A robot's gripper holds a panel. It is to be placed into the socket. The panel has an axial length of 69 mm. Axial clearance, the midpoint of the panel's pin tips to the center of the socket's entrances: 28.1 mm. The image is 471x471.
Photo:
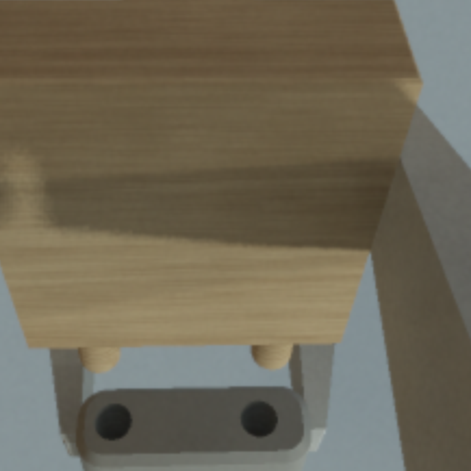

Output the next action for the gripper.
It's lined up and straight, so slide it straight in.
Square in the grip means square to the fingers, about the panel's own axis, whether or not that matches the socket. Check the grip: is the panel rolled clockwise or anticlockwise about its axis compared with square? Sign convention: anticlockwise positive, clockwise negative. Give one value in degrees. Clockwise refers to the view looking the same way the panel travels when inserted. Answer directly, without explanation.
0
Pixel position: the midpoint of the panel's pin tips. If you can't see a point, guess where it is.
(185, 354)
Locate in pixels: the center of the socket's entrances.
(186, 420)
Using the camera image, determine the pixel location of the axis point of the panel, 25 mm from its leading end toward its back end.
(185, 274)
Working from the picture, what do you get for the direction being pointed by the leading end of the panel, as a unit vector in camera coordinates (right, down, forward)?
[-0.02, 0.68, 0.74]
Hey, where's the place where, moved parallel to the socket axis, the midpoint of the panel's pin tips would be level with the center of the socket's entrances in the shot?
(186, 420)
